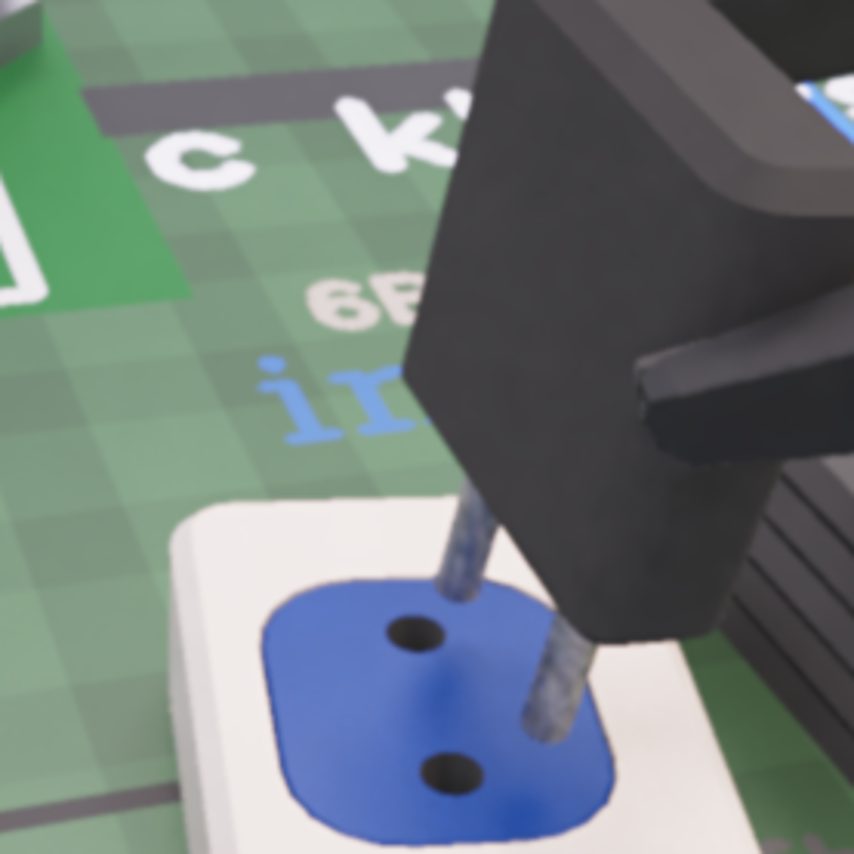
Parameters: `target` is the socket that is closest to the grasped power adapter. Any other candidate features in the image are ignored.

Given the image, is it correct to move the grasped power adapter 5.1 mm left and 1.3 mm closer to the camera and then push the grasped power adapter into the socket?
No. Swing the grasped power adapter's tail end 7.8° left and 2.0° closer to the camera, pivoting on its bottom. Roll it 13.1° clockwise, as seen from its tail end. Then make that move, and push it straight in.

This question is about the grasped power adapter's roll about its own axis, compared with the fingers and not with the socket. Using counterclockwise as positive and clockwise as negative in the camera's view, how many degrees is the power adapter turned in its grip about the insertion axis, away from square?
+13.1°

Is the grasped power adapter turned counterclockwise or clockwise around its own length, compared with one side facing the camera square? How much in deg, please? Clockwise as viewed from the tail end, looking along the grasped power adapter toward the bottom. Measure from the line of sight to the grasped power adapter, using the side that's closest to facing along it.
35.1° counterclockwise
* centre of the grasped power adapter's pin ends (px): (497, 659)
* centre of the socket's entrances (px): (433, 701)
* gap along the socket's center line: 4.6 mm
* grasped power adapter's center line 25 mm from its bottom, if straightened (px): (532, 416)
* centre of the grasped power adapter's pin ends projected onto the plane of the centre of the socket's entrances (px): (491, 699)
